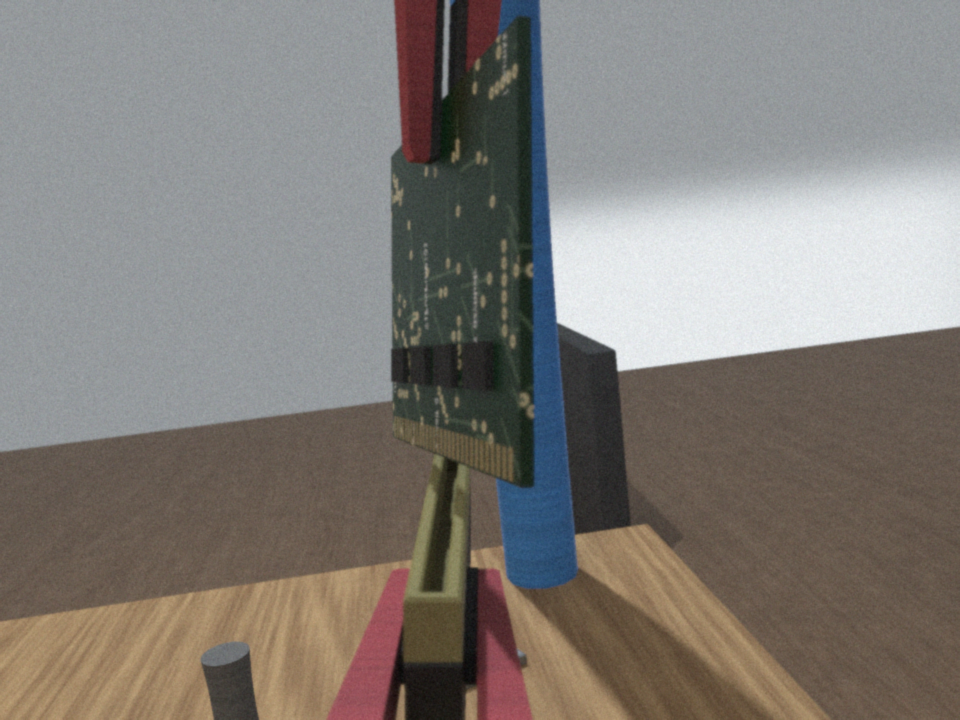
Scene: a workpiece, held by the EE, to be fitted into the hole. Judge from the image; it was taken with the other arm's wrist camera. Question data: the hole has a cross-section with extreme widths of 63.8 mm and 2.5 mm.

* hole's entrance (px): (446, 495)
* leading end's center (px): (446, 456)
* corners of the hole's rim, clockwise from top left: (446, 439), (460, 439), (445, 590), (421, 590)
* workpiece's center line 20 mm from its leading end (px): (444, 315)
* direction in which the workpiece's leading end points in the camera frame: [0.01, 1.00, 0.00]
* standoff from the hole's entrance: 5.6 mm
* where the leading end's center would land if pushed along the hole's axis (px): (446, 494)
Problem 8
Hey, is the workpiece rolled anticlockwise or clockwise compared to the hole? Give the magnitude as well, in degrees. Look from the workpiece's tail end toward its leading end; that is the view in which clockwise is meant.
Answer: 18.4° anticlockwise
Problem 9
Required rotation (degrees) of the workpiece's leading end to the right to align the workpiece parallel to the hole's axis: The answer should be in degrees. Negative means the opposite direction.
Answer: 0.0
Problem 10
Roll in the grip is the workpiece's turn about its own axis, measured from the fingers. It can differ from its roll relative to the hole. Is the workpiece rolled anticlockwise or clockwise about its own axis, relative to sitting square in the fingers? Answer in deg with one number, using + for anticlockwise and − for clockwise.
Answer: 0.0
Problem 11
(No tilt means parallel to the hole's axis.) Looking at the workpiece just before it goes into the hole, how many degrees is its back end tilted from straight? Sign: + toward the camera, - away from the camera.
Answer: -9.1°
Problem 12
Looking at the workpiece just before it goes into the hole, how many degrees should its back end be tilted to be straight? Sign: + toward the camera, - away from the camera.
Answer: +9.1°
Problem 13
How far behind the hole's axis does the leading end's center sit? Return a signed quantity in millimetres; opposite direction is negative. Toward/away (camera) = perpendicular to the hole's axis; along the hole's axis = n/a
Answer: 0.1
